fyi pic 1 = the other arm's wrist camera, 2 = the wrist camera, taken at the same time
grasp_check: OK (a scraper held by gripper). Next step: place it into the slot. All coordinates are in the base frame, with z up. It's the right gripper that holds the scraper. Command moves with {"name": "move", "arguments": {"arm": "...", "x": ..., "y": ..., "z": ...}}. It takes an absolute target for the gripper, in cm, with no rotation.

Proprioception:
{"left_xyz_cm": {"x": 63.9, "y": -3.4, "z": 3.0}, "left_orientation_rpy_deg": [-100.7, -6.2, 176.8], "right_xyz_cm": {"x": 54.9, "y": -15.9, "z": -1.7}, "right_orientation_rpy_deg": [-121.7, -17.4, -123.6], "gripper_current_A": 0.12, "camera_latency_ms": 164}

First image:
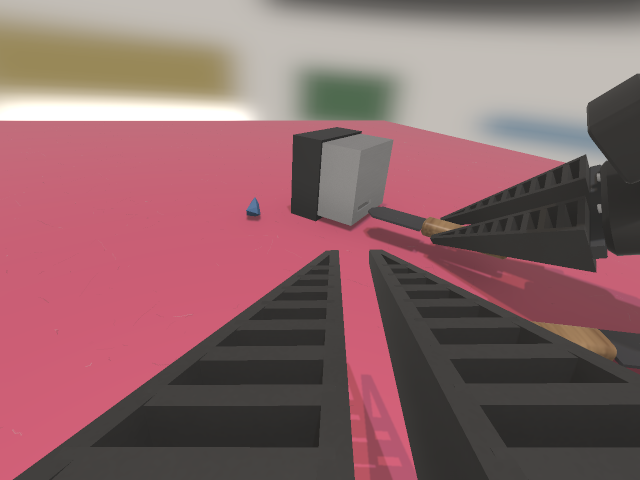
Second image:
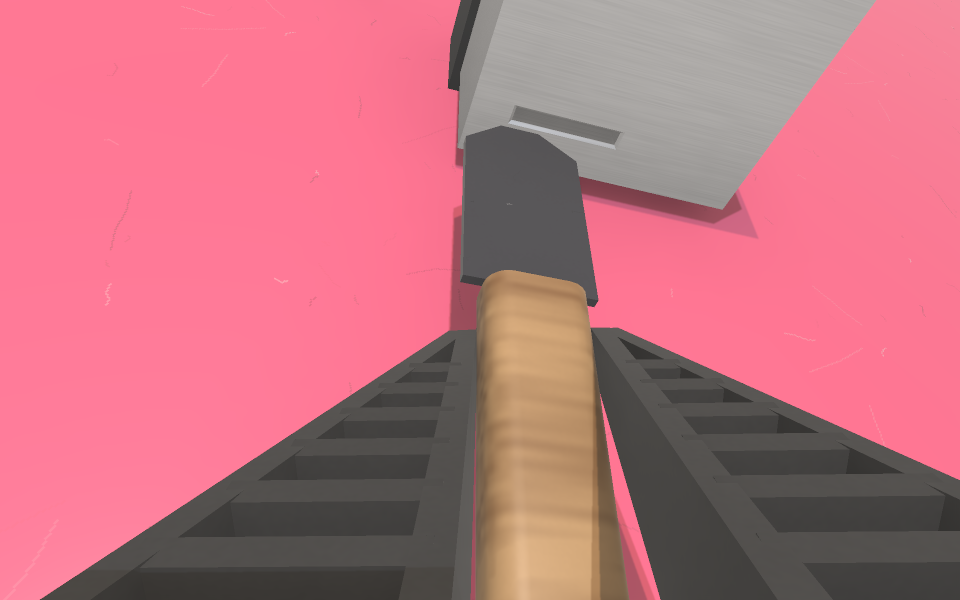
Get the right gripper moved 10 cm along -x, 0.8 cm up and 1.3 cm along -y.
{"name": "move", "arguments": {"arm": "right", "x": 44.9, "y": -17.2, "z": -0.9}}
